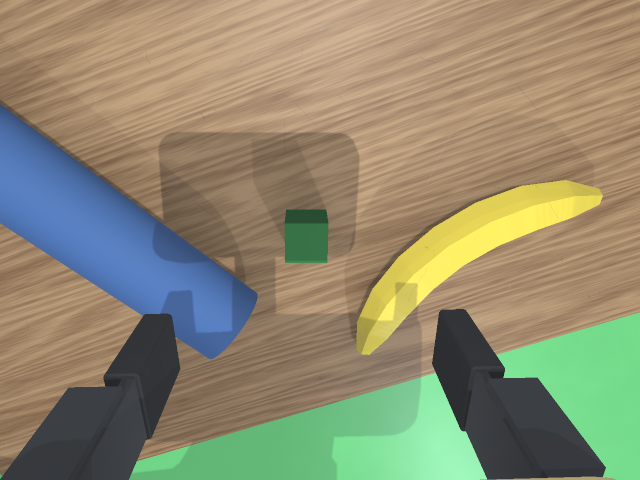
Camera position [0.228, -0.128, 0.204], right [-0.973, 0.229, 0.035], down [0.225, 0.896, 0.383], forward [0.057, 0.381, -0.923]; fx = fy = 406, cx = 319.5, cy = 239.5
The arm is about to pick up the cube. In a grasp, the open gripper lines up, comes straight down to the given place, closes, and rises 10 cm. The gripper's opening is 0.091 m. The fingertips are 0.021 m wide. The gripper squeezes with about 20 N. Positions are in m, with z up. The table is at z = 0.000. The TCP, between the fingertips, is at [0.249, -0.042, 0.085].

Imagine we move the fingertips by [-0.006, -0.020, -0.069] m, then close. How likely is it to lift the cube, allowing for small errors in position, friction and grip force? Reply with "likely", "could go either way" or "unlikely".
likely
